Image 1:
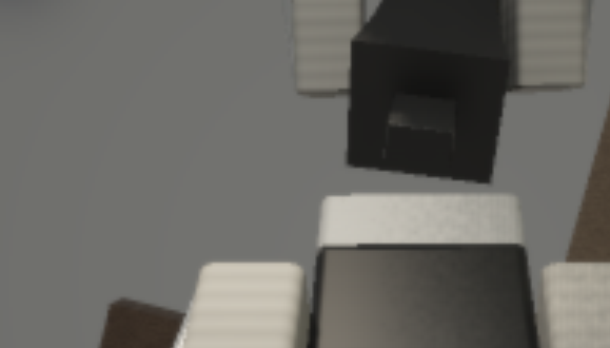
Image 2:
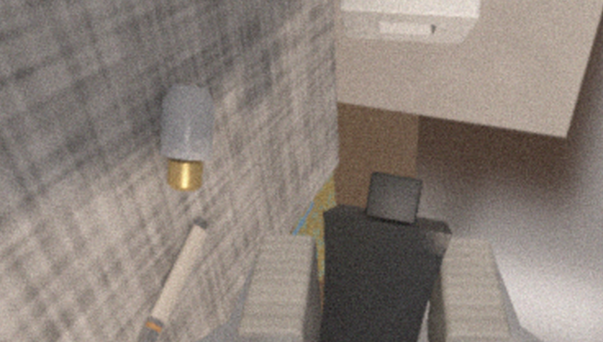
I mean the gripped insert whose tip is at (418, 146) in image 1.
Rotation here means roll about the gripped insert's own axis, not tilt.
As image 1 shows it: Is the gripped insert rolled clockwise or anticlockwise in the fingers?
Clockwise
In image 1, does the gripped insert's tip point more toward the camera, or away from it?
Toward
